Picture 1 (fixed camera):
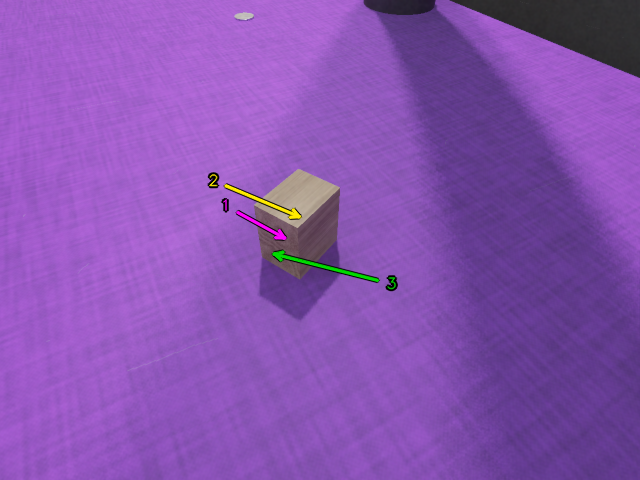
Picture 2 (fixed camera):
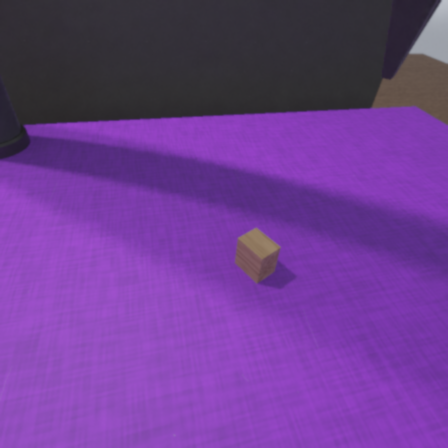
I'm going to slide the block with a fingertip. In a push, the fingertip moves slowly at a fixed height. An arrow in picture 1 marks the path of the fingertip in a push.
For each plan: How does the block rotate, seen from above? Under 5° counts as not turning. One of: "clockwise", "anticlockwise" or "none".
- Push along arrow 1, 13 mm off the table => anticlockwise
